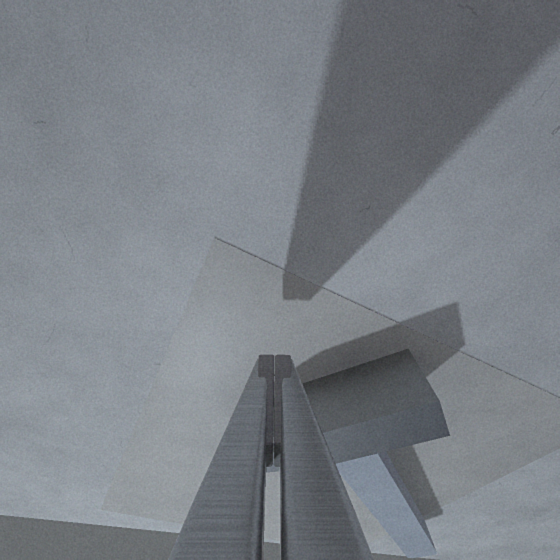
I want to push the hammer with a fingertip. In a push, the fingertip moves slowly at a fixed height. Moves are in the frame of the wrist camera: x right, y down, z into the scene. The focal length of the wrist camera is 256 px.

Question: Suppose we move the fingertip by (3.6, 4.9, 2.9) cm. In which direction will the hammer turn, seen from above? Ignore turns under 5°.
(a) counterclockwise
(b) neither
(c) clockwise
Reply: b

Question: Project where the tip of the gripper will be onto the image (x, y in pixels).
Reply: (344, 440)

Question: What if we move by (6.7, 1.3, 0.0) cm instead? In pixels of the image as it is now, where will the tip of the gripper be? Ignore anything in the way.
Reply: (437, 396)

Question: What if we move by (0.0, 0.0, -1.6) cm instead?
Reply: (273, 380)

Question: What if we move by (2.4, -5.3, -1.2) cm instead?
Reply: (340, 232)

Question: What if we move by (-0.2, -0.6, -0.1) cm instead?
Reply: (270, 351)
